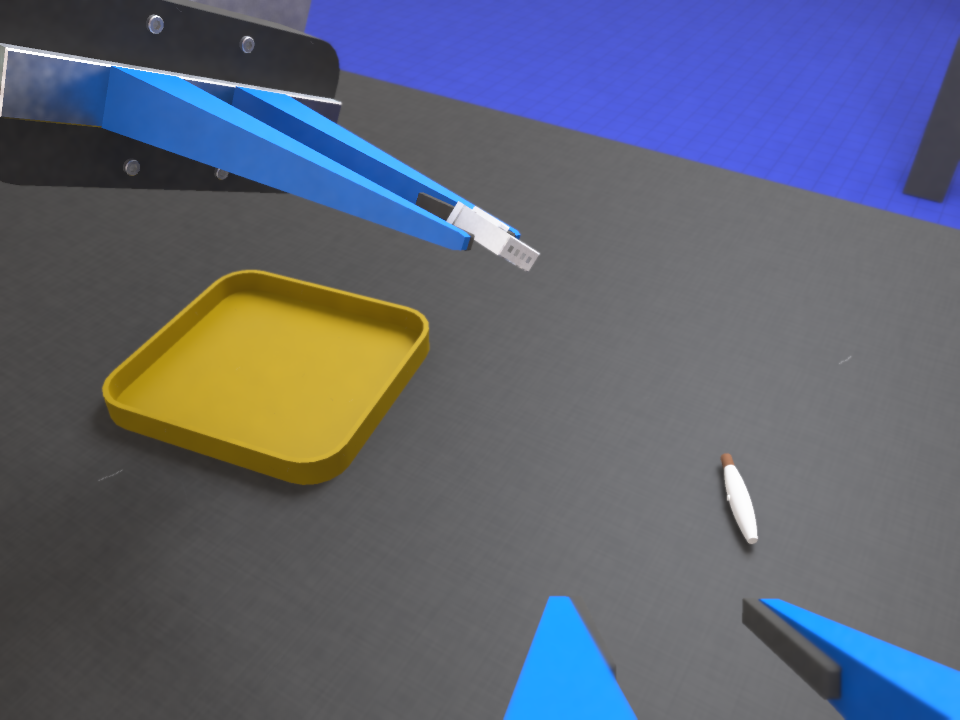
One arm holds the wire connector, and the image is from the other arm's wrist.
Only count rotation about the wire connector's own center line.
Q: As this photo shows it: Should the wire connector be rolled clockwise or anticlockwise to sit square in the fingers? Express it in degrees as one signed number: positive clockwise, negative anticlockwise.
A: -17
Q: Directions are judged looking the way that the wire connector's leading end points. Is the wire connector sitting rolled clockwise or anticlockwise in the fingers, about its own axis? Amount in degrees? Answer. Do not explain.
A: 17° anticlockwise
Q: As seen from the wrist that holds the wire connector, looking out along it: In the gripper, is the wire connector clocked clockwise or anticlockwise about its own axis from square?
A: anticlockwise
